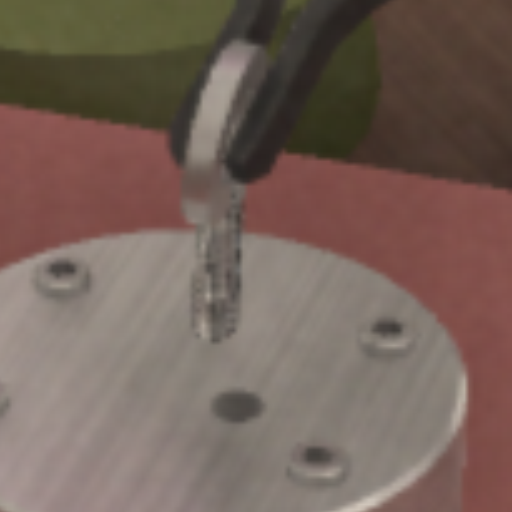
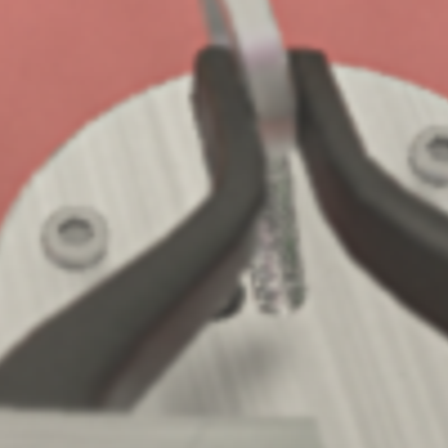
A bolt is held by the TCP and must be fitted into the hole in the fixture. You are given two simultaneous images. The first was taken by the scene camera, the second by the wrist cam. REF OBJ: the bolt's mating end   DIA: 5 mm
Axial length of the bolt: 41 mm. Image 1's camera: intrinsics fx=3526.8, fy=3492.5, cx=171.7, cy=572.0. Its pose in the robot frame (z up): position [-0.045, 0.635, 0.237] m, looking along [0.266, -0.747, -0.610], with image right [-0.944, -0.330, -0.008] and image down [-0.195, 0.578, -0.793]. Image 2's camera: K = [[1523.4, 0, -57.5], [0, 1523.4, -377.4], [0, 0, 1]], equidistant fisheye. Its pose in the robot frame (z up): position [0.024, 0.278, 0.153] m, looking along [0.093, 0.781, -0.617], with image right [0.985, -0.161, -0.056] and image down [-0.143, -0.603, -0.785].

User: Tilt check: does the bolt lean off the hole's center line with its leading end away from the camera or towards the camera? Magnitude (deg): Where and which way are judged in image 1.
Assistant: Away, 18°
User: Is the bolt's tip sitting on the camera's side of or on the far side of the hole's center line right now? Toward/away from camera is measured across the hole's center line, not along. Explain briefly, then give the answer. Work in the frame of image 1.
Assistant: Image 1: leading end at (214, 325), hole at (237, 406)
Image 2: leading end at (280, 298), hole at (215, 294)
Let g be the gap along the axis, d the offset away from image 1's camera, and s the offset to the right in image 1
s ≈ -2.5 mm
In image 1 it looks 8.8 mm out along the axis: 0.82 g + 0.57 d = 8.8
In image 2 it looks 0.6 mm out along the axis: 0.45 g - 0.65 d - 0.61 s = 0.6
Solving: g = 6.6 mm, d = 6.0 mm
Final answer: Far side
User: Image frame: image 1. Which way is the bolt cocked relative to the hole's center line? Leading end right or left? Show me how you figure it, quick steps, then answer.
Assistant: Leading end at (214, 325)
30 mm back along its center line: (223, 142)
If it were straight, that would be at (214, 83)
The difference has a component of 9.8 px right
At about 9.84 px/mm, that's 9.8 / 9.84 = 1.0 mm
Its upper end leans asin(1.0 / 30) = 2° that way, so its leading end points left
Final answer: Left
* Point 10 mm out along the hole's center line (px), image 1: (237, 329)
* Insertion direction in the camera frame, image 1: [0.01, 0.79, 0.61]
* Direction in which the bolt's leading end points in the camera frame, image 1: [-0.02, 0.56, 0.83]
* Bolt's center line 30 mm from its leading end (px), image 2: (244, 55)
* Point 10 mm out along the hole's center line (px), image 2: (224, 245)
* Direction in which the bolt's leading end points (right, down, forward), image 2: [0.23, 0.90, 0.38]
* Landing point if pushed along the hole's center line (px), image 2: (272, 328)
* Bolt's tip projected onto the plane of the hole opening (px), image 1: (214, 374)
